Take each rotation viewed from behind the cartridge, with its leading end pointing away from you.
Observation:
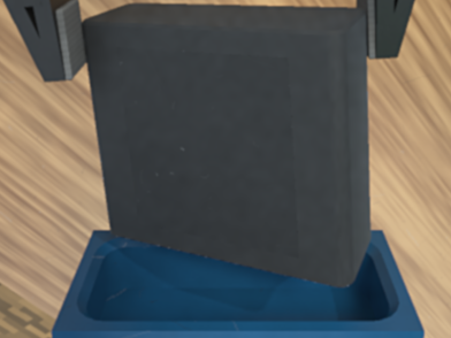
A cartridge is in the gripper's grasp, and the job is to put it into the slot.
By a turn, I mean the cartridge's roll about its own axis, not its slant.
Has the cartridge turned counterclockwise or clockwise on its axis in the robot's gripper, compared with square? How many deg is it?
25° clockwise
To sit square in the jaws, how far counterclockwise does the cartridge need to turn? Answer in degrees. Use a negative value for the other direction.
+25
